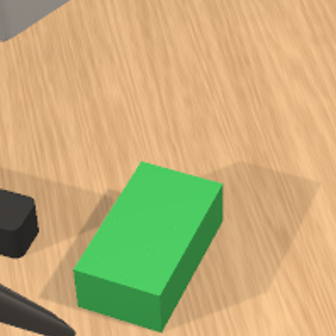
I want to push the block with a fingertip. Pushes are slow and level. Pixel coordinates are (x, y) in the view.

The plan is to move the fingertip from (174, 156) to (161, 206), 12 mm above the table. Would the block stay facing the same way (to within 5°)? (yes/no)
yes
